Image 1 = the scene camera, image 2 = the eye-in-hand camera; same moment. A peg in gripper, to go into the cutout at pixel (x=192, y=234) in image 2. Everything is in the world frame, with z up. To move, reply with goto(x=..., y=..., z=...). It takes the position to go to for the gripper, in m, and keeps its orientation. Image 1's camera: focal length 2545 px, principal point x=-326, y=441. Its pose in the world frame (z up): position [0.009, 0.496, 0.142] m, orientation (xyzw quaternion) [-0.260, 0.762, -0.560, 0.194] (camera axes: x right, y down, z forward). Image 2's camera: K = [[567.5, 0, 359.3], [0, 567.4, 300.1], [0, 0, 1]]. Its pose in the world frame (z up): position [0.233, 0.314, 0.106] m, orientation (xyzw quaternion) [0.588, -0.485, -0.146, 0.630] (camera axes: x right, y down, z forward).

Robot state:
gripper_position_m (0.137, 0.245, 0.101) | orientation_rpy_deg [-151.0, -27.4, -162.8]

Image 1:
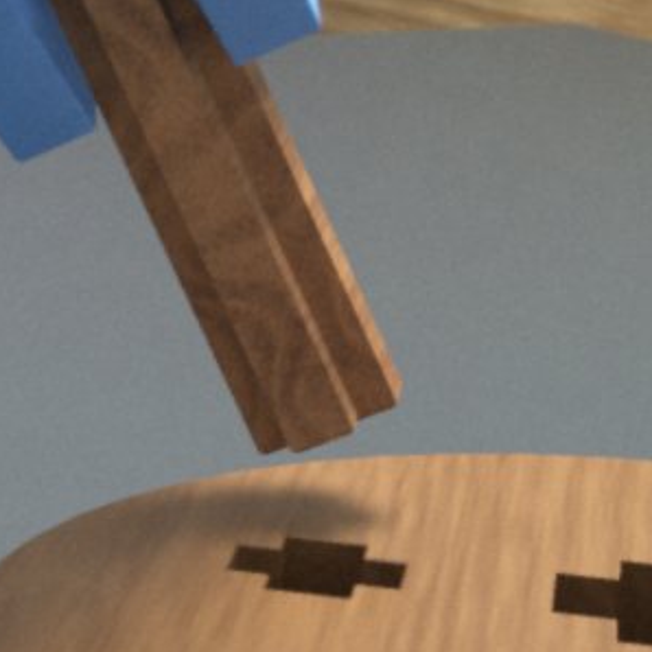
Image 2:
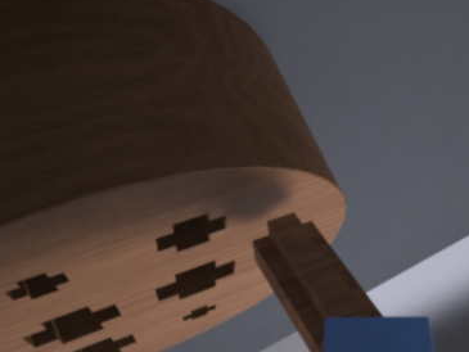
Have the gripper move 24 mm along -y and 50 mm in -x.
goto(x=0.087, y=0.221, z=0.101)
